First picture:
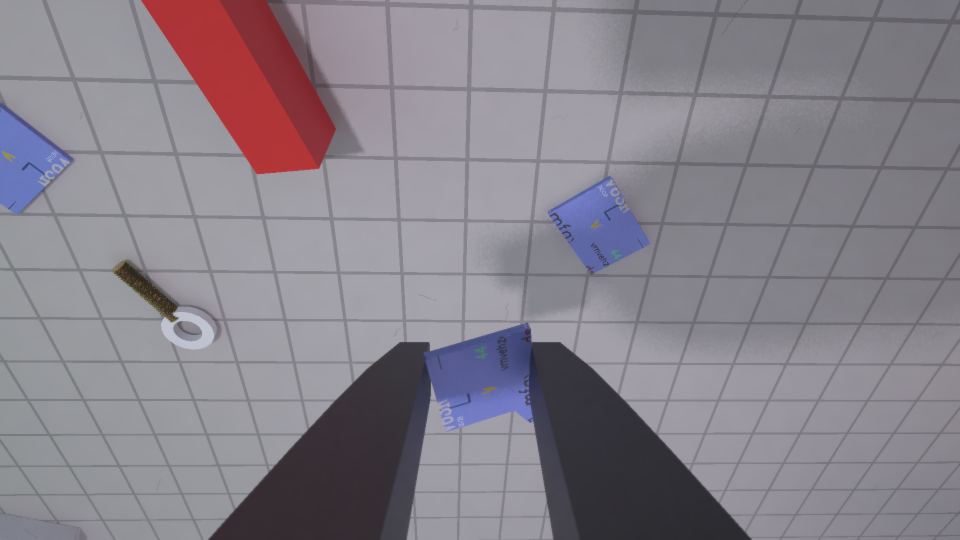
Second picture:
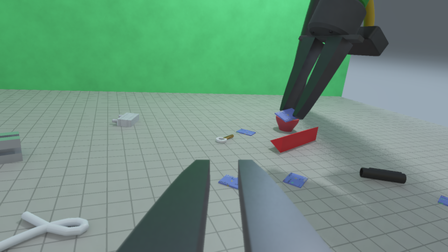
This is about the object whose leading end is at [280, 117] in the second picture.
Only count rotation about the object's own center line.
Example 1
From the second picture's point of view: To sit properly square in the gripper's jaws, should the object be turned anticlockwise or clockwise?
anticlockwise
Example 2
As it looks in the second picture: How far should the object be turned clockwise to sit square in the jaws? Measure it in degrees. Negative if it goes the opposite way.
-16
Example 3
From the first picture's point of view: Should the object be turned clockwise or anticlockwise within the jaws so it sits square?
clockwise
